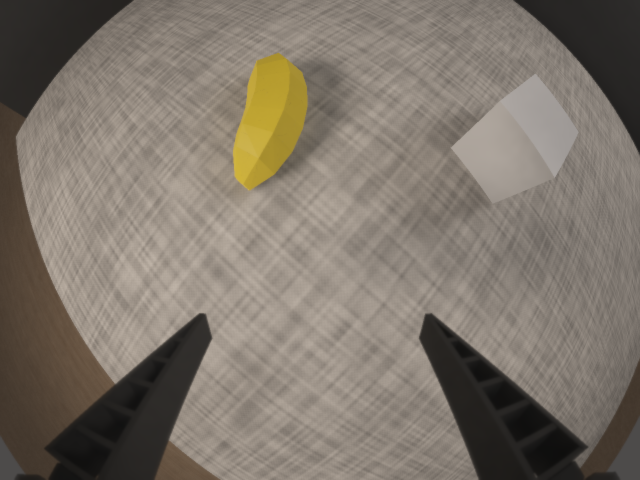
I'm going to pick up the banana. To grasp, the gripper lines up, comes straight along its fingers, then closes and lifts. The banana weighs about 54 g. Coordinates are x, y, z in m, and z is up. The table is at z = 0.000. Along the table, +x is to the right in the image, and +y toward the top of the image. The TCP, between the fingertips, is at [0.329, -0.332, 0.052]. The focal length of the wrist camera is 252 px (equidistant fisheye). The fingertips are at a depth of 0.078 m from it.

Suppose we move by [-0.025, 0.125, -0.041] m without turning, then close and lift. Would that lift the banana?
Yes.

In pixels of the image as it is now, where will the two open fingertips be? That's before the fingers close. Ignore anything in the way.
[218, 97] and [335, 90]

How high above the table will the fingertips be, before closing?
0.011 m

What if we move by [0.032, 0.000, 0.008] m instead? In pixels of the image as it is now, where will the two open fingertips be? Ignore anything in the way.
[300, 338] and [505, 319]

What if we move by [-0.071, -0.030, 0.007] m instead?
[79, 368] and [215, 410]

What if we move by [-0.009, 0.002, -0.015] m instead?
[203, 311] and [385, 314]
